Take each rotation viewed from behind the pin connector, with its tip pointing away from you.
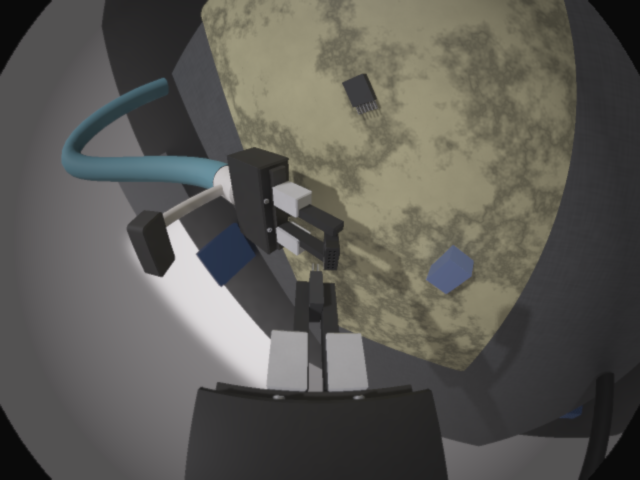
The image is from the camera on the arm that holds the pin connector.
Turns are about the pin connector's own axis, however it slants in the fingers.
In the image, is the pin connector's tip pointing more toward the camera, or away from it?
Away
